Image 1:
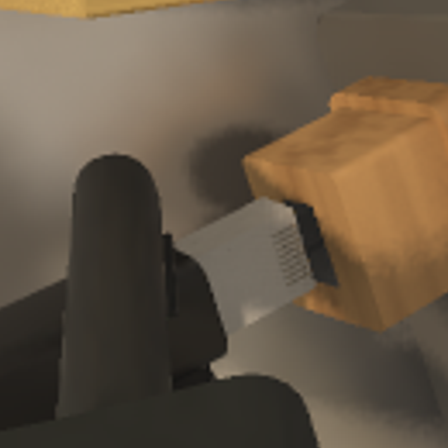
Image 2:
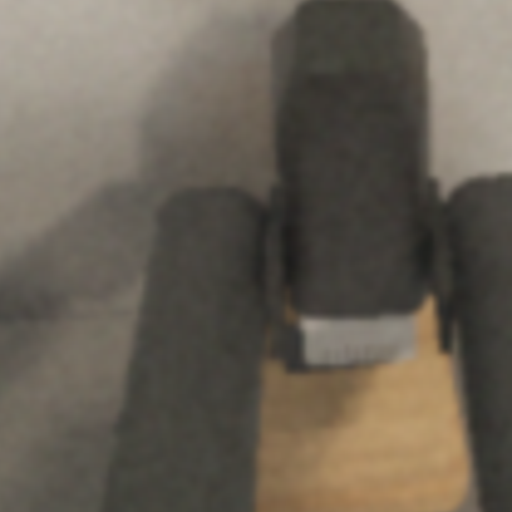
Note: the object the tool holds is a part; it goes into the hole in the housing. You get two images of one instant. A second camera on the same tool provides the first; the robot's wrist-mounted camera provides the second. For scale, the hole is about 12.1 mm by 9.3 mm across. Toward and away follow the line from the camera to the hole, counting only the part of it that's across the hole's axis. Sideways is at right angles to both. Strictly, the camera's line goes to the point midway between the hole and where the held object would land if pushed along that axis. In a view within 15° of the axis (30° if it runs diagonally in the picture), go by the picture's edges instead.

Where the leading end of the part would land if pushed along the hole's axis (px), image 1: (313, 228)
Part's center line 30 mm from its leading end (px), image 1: (81, 348)
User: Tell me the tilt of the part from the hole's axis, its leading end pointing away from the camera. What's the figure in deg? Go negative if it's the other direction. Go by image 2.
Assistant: -0.6
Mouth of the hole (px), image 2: (337, 343)
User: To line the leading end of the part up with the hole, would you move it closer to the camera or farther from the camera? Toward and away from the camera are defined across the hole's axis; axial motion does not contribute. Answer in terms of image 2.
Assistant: Farther
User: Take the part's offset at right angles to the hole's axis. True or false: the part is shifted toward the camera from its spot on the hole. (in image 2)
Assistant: True
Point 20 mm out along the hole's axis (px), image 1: (178, 314)
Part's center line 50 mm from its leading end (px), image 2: (349, 52)
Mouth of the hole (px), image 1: (311, 243)
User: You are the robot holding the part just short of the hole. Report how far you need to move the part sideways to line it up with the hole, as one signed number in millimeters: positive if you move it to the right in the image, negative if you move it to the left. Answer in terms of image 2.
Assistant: -3 mm
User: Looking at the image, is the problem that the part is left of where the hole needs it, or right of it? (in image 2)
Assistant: It's right of it.
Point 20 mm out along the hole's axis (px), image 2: (331, 246)
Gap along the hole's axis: 4 mm
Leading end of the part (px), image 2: (360, 338)
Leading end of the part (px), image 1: (290, 241)
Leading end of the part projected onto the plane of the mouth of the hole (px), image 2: (361, 354)
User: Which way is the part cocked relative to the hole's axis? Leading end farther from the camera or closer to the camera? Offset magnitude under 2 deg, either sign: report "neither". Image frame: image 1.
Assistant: neither
